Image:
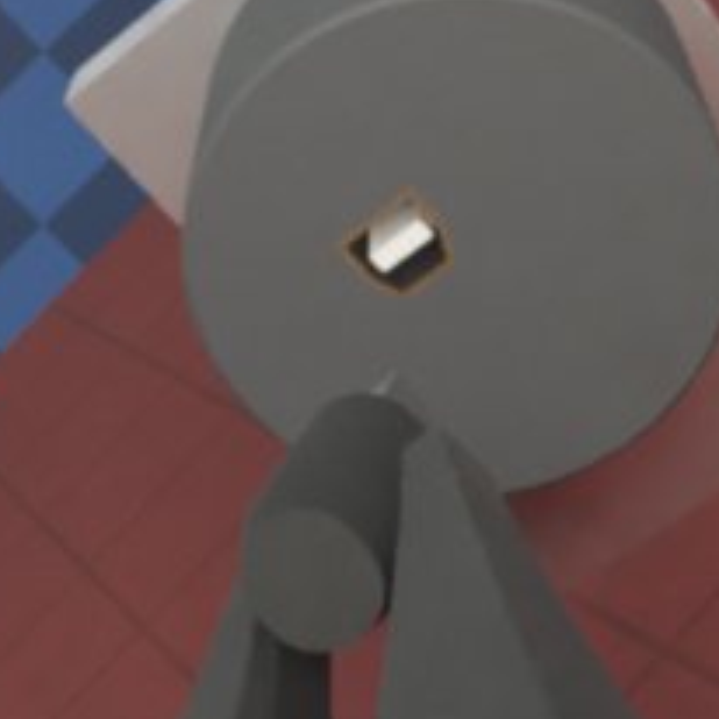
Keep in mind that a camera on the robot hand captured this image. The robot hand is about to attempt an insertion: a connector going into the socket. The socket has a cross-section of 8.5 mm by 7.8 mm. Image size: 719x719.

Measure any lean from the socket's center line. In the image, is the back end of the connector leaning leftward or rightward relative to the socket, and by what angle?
Leftward, 7°

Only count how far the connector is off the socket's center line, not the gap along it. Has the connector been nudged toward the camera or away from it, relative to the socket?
Away from it

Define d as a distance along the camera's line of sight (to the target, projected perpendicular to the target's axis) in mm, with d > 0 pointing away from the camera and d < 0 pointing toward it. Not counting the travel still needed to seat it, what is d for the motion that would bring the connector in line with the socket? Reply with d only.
-4.2

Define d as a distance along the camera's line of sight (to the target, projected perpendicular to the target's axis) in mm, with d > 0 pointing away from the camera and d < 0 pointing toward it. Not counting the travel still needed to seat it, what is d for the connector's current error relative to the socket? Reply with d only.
4.2

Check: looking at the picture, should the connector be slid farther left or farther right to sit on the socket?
Farther right

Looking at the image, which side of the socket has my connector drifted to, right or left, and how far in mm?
Left, 1.5 mm

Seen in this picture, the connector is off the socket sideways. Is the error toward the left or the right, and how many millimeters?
Toward the left, 1.5 mm

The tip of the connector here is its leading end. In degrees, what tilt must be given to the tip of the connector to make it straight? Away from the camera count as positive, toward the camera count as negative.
-15°

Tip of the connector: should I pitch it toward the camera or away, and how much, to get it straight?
Toward, 15°
